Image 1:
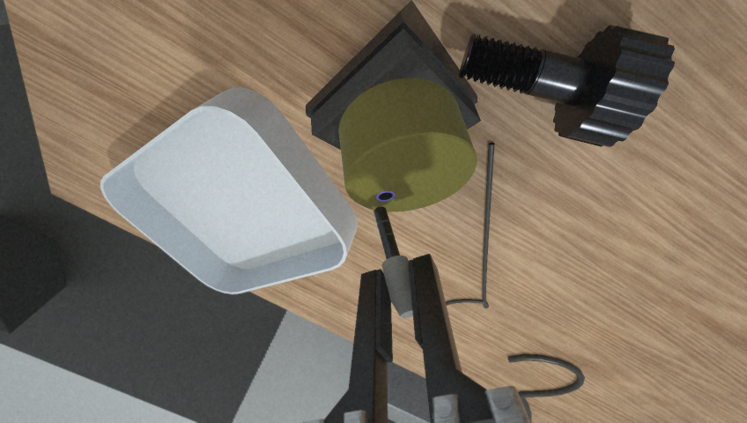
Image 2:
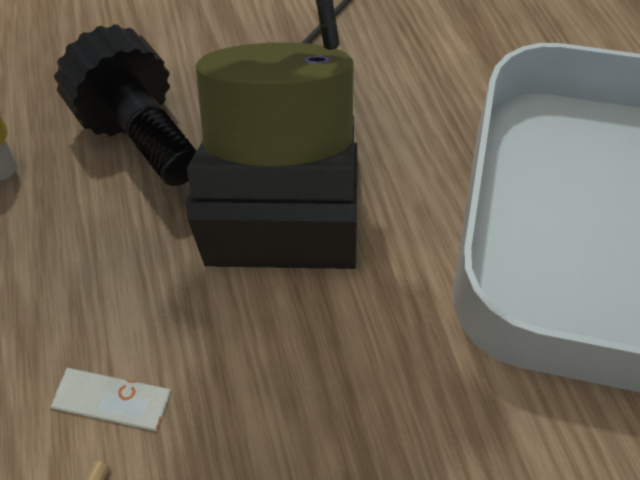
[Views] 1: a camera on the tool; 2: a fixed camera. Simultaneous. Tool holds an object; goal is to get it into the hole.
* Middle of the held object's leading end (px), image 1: (379, 209)
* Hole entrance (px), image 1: (385, 196)
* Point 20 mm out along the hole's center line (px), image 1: (392, 233)
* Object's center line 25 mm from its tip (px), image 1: (392, 252)
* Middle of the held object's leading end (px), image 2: (332, 47)
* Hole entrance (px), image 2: (317, 59)
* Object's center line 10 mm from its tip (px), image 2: (327, 21)
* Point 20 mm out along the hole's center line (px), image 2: (316, 5)
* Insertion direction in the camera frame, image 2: [0.01, 0.88, 0.48]
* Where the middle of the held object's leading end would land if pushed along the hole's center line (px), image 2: (332, 59)
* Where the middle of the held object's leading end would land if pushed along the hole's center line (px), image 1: (378, 201)
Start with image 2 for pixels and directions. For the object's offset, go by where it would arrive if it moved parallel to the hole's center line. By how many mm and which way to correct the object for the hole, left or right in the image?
5.8 mm left
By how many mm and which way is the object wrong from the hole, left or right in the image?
5.8 mm right
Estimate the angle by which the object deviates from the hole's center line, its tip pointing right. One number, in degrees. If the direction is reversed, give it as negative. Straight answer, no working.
9
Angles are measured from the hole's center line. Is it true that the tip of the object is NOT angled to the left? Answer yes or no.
yes
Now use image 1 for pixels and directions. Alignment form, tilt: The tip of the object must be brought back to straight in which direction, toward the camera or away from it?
The tip must be brought back 8° toward the camera.
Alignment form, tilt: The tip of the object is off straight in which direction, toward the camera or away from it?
The tip is off straight by 8° away from the camera.
